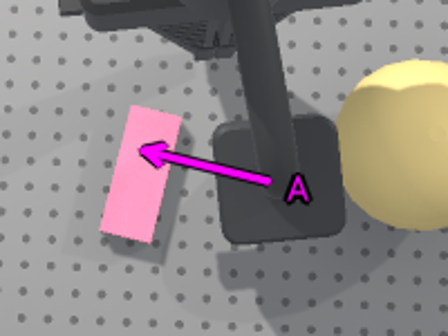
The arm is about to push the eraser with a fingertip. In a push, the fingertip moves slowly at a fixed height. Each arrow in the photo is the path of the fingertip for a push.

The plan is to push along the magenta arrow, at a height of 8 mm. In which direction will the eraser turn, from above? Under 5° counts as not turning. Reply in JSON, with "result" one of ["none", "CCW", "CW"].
{"result": "CCW"}

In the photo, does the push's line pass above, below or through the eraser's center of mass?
Above it

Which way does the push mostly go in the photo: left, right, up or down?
left
